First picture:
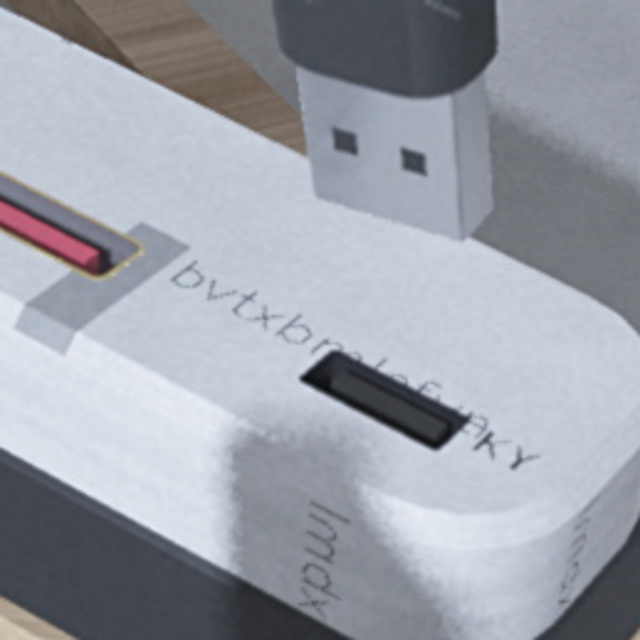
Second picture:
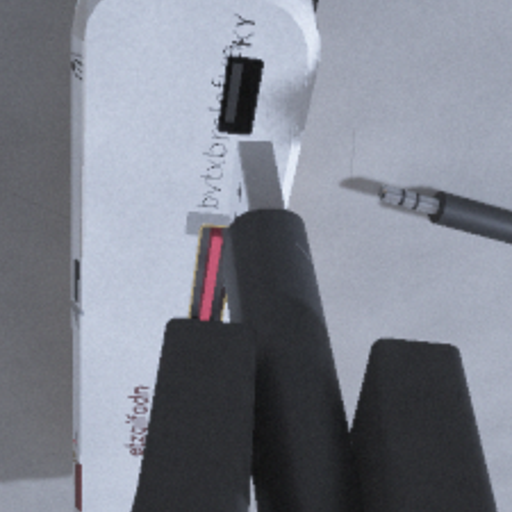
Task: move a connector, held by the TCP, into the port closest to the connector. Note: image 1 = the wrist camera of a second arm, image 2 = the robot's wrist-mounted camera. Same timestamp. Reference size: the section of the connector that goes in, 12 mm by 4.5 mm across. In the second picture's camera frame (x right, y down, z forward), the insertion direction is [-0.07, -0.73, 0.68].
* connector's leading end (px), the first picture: [403, 204]
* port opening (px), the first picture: [384, 399]
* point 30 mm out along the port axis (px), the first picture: [432, 44]
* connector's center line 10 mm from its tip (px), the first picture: [391, 77]
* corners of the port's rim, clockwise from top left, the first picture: [294, 379], [333, 346], [474, 418], [437, 453]
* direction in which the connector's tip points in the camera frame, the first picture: [0.02, 0.64, 0.77]
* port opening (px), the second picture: [240, 97]
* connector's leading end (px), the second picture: [249, 173]
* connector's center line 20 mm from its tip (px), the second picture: [271, 297]
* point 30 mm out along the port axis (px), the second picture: [247, 233]
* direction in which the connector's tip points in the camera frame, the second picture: [-0.16, -0.83, 0.54]
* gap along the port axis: 17.8 mm
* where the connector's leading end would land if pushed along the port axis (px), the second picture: [244, 99]
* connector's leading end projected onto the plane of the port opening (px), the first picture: [376, 402]
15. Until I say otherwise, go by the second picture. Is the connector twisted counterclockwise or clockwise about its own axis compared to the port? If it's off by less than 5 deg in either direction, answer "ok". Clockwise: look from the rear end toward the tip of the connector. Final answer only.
ok
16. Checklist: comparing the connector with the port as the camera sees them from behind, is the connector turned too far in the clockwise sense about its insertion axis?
No
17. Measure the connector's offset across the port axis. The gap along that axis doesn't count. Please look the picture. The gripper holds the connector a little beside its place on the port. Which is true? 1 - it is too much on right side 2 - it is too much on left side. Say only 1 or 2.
1
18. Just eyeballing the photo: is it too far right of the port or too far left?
It's too far right.
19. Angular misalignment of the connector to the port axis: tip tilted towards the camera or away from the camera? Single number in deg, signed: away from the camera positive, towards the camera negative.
-10
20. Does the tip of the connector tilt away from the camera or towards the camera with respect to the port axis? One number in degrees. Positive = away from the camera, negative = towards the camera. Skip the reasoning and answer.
-10
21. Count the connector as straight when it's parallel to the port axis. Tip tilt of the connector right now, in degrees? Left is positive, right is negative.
+5°
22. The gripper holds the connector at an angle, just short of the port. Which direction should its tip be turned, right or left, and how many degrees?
Right, 5 degrees
